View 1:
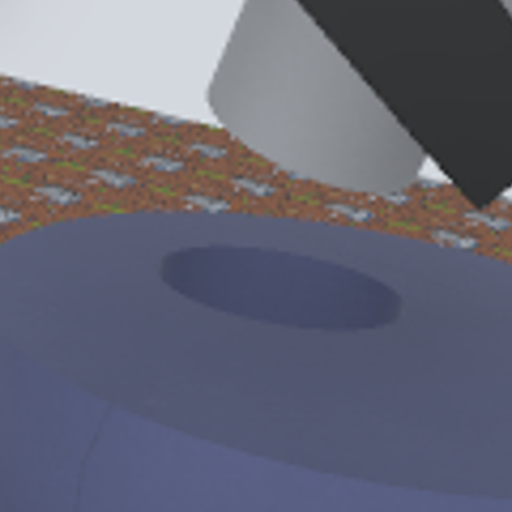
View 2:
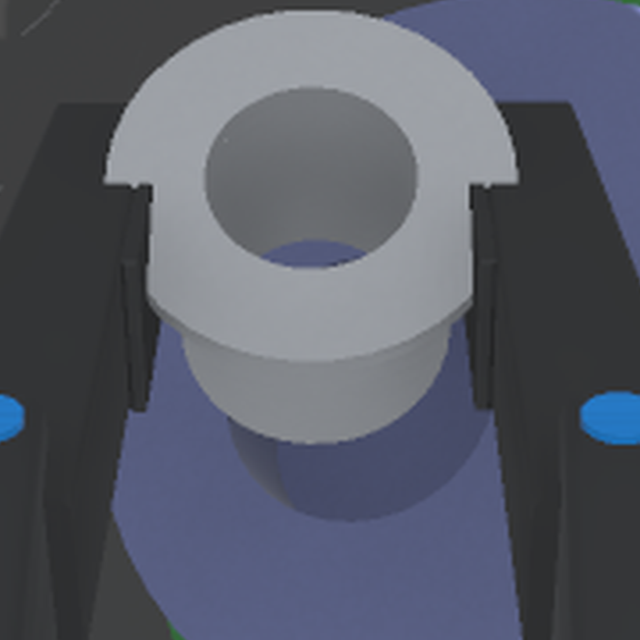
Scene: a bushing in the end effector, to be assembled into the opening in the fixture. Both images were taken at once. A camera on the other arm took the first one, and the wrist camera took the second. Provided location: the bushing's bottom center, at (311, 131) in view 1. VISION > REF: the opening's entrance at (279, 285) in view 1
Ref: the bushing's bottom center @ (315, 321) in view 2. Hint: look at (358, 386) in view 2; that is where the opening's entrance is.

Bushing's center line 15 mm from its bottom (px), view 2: (312, 230)
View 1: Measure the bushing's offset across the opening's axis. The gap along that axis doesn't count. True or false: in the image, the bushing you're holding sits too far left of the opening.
False
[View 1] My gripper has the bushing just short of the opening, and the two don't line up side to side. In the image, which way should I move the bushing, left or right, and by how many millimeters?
Left, 0.7 mm
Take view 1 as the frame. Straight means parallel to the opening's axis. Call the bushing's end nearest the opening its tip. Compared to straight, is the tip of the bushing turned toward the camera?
No
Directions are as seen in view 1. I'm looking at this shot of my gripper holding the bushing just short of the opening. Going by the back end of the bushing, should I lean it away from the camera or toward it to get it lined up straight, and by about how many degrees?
Away from the camera, 12°
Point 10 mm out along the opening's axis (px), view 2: (325, 349)
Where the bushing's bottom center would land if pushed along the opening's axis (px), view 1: (285, 289)
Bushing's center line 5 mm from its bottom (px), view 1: (331, 88)
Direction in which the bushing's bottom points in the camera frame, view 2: [0.00, 0.59, 0.81]
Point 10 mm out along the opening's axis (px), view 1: (294, 191)
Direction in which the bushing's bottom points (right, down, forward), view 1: [-0.30, 0.85, 0.44]
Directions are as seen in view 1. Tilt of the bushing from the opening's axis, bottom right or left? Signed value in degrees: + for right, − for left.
-14
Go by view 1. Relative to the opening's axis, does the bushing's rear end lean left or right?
Right
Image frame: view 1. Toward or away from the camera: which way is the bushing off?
Toward the camera
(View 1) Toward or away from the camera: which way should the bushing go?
Away from the camera
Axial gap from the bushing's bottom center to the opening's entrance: 16.7 mm
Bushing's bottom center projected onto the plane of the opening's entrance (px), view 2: (372, 384)
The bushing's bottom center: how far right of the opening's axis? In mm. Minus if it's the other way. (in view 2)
1.3
